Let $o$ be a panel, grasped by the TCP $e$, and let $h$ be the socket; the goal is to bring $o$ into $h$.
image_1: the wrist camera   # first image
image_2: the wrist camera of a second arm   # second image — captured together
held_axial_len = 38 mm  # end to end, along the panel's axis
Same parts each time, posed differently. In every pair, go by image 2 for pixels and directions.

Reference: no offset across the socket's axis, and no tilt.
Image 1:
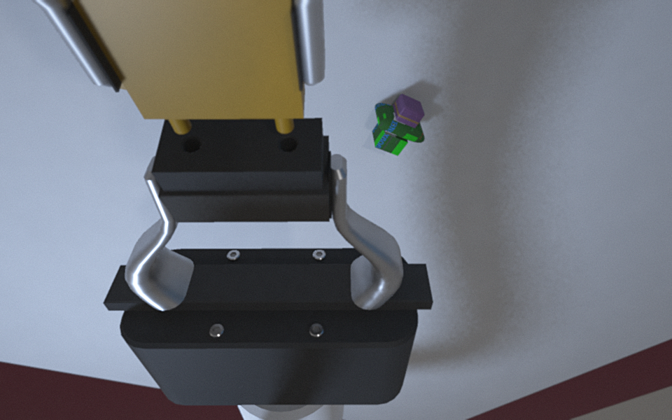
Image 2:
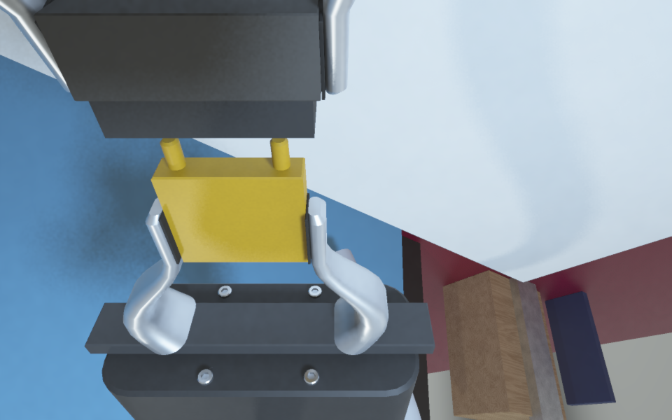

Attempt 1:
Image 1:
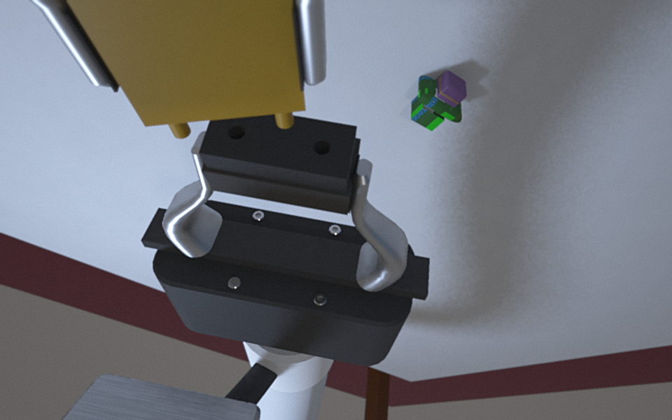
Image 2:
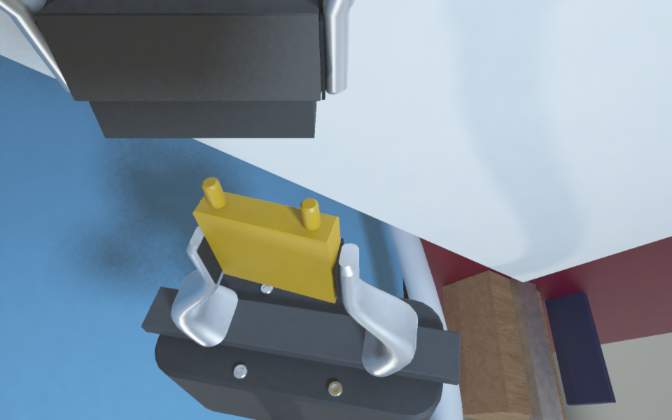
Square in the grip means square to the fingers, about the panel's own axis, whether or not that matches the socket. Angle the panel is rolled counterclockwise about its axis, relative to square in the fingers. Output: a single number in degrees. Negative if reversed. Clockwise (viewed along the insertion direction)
+7

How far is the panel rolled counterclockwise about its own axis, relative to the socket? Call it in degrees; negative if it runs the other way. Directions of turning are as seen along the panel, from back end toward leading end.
+18

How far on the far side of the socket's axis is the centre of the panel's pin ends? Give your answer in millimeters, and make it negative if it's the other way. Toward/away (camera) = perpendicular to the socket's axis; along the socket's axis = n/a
-9.2

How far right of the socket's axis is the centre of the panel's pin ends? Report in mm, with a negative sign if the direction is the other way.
+5.0

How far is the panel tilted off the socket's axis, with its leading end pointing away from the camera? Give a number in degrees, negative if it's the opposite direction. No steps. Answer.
-7

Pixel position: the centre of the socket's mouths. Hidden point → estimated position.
[218, 115]

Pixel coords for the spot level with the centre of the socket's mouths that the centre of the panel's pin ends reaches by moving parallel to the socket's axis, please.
[248, 135]

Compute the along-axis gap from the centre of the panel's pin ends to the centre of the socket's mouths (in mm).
15.2 mm

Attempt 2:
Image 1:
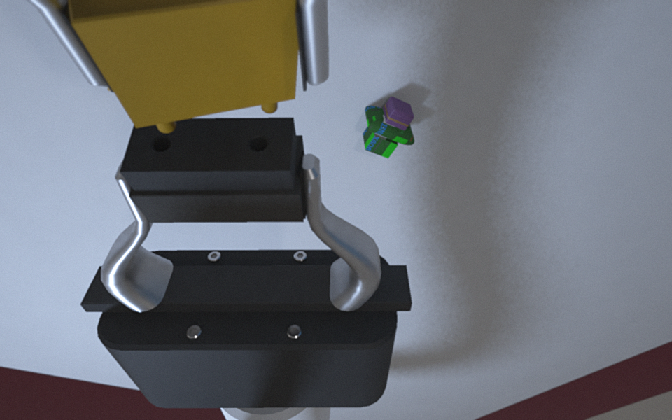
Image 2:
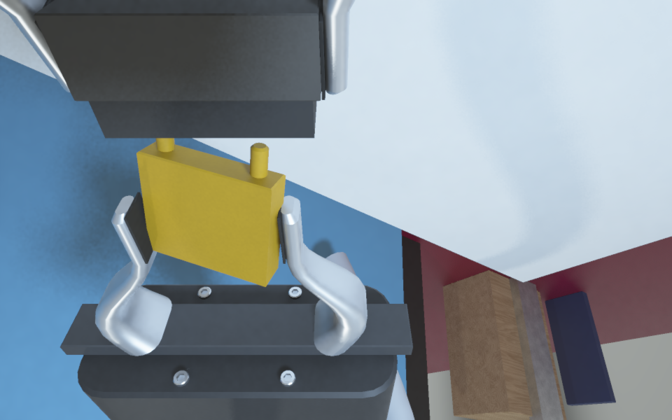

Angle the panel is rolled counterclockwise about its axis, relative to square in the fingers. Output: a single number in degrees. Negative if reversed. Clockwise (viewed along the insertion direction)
+17

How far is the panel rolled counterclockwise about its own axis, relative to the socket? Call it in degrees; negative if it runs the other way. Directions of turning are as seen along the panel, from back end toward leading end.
+17

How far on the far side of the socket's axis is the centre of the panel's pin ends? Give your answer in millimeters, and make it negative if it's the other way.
+4.1

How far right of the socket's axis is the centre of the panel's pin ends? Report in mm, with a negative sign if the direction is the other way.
-2.5

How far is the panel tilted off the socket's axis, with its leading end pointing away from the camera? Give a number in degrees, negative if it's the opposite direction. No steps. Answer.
+7

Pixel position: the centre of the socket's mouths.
[218, 115]

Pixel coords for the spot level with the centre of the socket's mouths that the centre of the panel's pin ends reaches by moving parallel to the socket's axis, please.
[204, 107]

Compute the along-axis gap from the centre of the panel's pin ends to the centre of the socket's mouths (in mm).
6.2 mm
